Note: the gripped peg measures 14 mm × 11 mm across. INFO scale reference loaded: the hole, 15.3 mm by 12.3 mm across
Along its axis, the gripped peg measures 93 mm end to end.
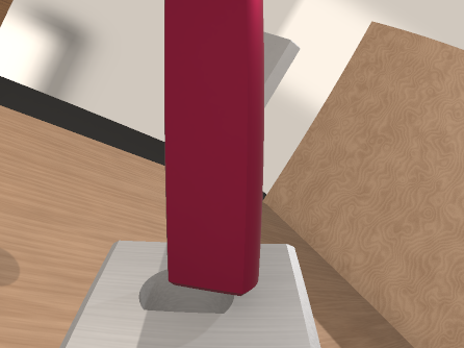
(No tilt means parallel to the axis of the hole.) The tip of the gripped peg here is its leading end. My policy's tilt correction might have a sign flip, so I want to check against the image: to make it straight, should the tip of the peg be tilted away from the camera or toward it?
The tip should be tilted away from the camera.
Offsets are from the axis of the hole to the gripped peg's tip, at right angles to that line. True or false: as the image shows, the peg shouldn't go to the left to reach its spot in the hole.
False
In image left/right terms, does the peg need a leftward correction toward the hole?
Yes
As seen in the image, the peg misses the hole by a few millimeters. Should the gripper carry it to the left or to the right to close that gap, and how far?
To the left, 4 mm
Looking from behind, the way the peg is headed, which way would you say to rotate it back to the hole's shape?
Counterclockwise.
